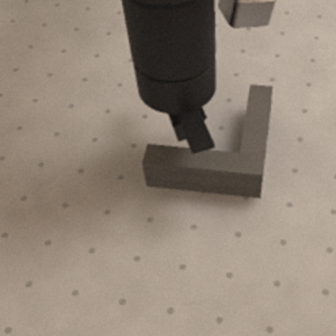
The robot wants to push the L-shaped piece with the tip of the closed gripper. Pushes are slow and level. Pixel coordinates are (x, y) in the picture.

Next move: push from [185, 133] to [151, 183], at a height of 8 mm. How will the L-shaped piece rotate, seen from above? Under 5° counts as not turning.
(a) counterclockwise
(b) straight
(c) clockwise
a

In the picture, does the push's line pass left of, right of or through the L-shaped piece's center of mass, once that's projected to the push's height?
Left of it

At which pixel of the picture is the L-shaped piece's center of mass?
[228, 152]

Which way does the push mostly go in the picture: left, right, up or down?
down
